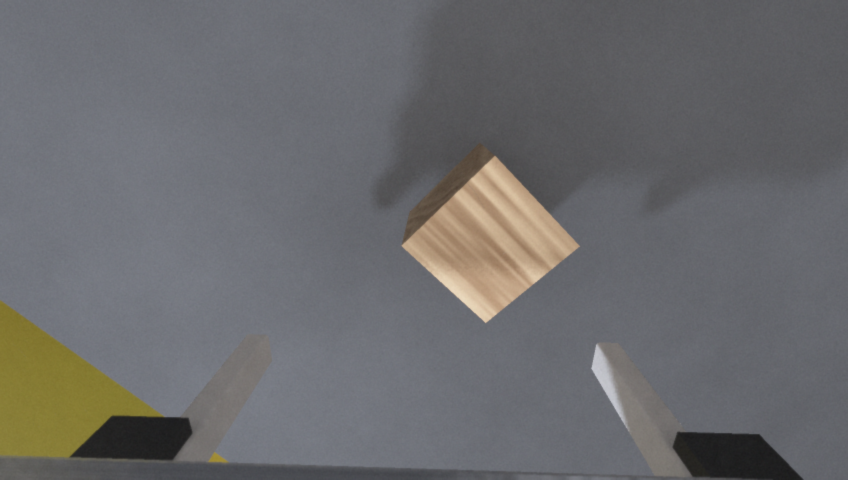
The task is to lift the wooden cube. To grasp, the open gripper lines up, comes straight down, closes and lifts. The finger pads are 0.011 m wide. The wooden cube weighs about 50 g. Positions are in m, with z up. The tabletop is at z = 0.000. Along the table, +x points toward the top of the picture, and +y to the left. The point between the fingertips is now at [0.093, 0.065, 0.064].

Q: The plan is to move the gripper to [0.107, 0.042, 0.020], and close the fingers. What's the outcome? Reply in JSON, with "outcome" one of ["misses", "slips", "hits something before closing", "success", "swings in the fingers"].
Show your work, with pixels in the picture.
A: Open fingertips: [362, 259] and [612, 264]
Their height above the table: 0.020 m
Way in: clear.
The fingers overlap it by 0.024 m from their tips.
They meet a corner or a slope.
That's too steep for friction to hold.
Answer: {"outcome": "slips"}

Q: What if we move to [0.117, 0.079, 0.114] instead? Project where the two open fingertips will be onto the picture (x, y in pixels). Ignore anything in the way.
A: [64, 406] and [648, 423]

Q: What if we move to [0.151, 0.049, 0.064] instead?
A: [298, 173] and [687, 178]

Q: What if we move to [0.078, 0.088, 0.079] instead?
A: [183, 419] and [528, 429]

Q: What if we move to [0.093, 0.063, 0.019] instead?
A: [318, 285] and [558, 290]

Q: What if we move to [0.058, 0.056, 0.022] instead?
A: [338, 357] and [565, 363]

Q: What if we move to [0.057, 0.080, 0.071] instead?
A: [235, 449] and [541, 458]

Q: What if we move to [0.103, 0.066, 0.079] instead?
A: [243, 351] and [619, 360]

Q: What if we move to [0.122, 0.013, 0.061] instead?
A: [432, 267] and [784, 273]
